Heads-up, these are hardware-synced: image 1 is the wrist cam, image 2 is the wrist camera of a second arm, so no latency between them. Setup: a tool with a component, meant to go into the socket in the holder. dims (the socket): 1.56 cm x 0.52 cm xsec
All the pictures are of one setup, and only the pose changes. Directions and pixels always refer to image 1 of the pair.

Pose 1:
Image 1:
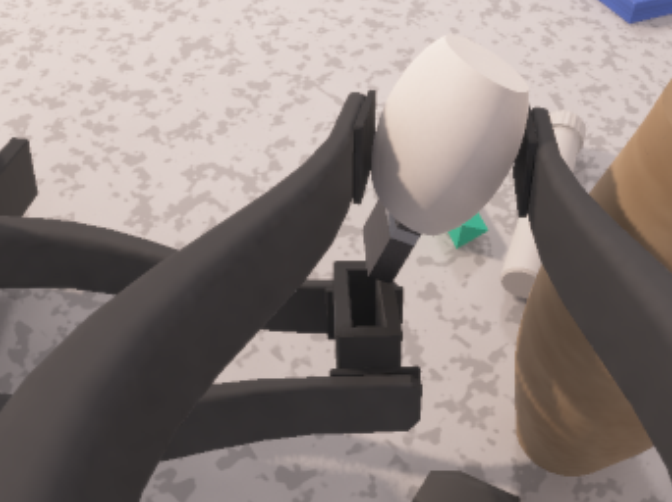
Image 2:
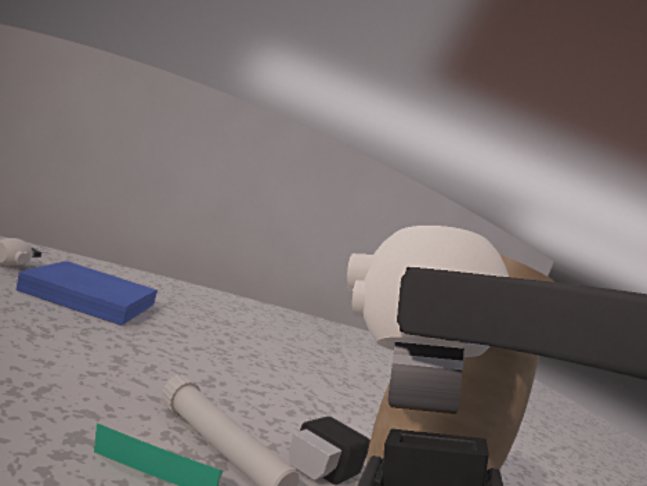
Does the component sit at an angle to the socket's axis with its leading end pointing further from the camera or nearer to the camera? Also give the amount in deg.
3° nearer
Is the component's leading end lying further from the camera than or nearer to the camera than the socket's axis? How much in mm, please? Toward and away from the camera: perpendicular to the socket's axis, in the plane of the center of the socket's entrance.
3.9 mm further
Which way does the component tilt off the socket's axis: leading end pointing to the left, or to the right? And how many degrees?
24° left
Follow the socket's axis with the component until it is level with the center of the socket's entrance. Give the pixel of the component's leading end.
(375, 282)

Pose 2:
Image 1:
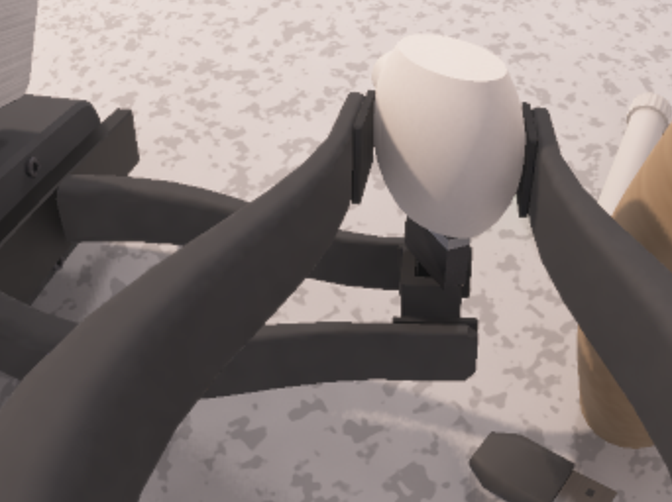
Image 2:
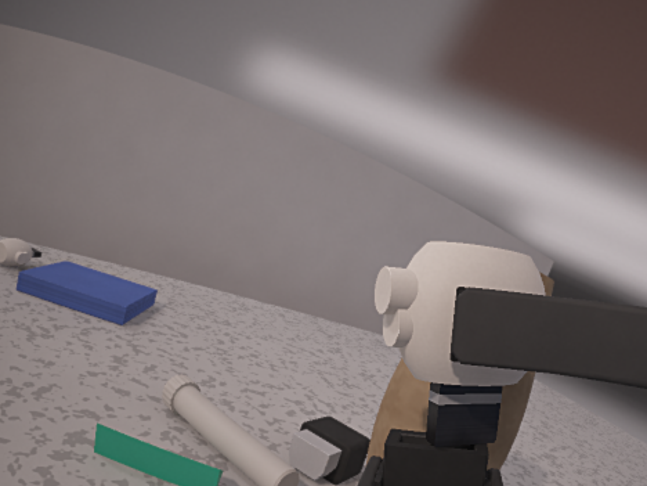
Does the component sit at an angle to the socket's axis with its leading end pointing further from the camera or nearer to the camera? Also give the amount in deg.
1° nearer
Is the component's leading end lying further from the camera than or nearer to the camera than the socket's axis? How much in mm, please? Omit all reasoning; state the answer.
4.9 mm nearer
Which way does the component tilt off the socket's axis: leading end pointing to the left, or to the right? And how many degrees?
2° left
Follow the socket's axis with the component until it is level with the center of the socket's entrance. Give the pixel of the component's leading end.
(434, 266)

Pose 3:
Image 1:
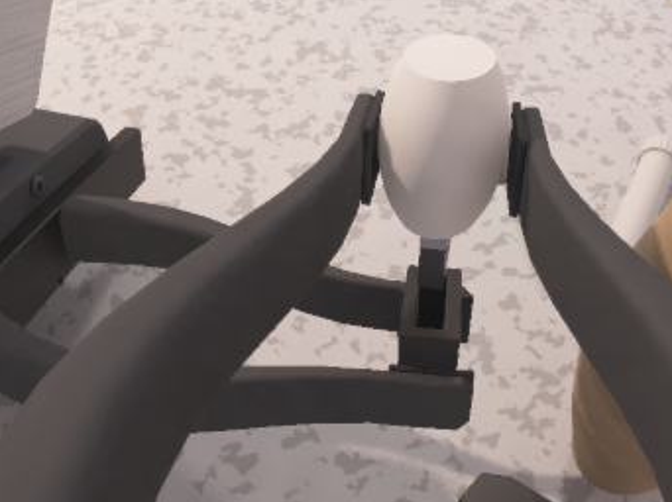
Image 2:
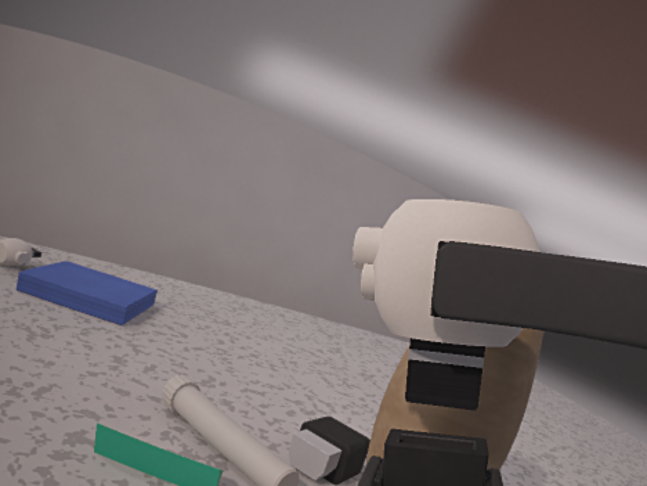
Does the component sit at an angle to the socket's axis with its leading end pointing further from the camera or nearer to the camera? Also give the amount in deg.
0°
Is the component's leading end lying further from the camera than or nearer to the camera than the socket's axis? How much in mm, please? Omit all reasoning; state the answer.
0.1 mm nearer
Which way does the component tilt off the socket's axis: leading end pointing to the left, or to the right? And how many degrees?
0°
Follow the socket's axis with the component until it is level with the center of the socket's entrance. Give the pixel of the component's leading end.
(432, 300)

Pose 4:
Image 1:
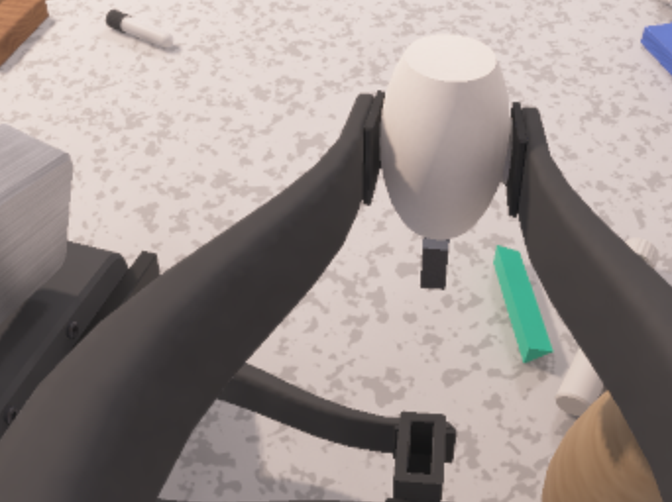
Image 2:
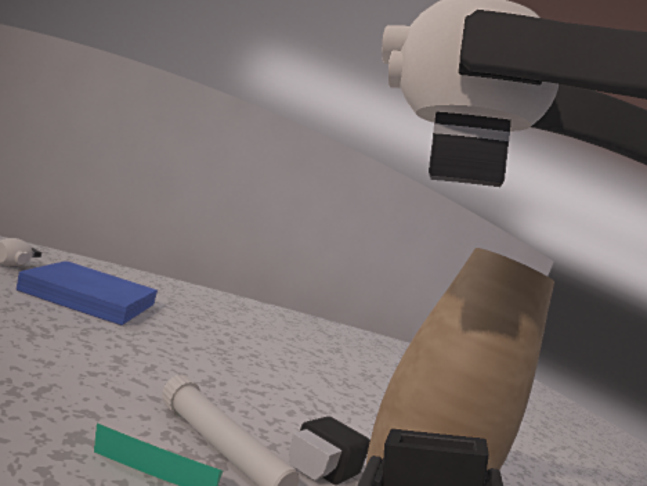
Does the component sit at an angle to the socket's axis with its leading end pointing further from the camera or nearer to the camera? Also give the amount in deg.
0°
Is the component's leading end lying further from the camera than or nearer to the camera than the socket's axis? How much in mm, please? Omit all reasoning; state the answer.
0.0 mm
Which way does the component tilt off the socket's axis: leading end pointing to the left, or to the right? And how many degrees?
0°
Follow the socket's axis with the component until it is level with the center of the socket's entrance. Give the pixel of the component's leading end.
(420, 446)

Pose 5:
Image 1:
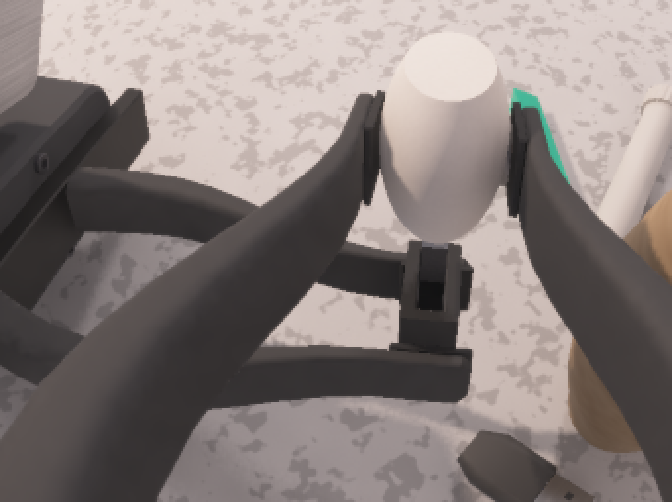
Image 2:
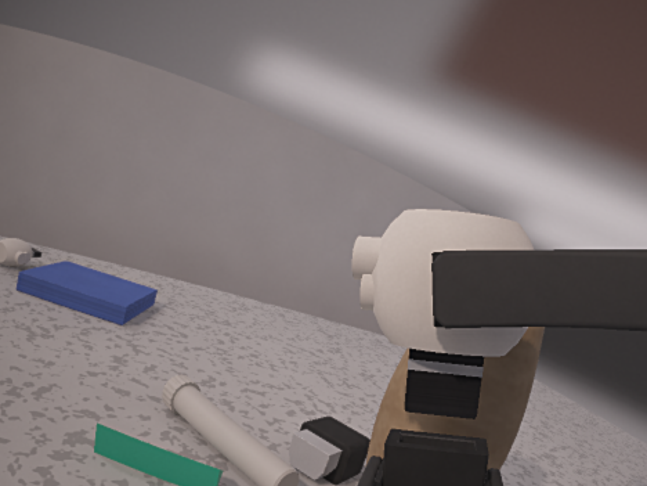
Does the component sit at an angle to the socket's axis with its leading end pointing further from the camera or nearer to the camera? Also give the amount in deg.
0°
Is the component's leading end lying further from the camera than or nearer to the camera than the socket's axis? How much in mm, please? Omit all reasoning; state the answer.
0.0 mm
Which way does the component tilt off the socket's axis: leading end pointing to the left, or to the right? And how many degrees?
0°
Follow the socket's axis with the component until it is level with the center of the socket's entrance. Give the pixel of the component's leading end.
(432, 278)

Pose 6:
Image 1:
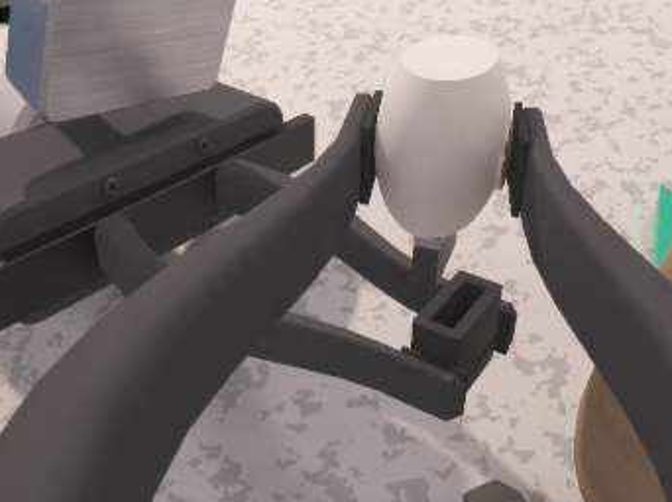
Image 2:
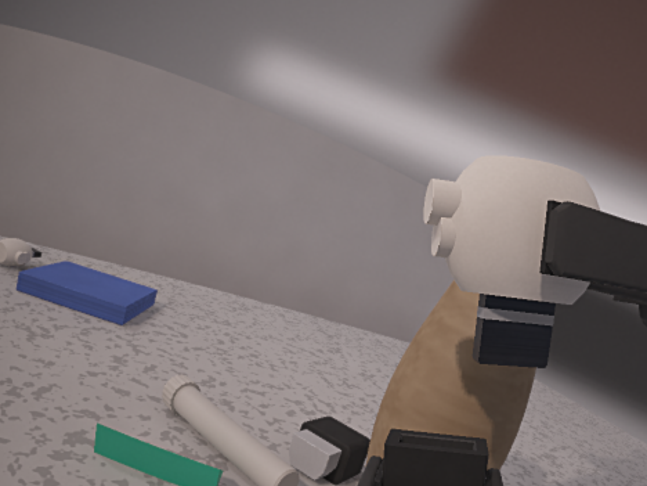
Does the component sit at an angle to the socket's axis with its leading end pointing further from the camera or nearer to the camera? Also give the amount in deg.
0°
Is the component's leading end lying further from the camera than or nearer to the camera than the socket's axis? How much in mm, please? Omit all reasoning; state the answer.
11.5 mm nearer
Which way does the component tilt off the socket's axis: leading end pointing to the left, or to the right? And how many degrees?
0°
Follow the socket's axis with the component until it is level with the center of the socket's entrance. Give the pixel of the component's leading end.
(429, 337)
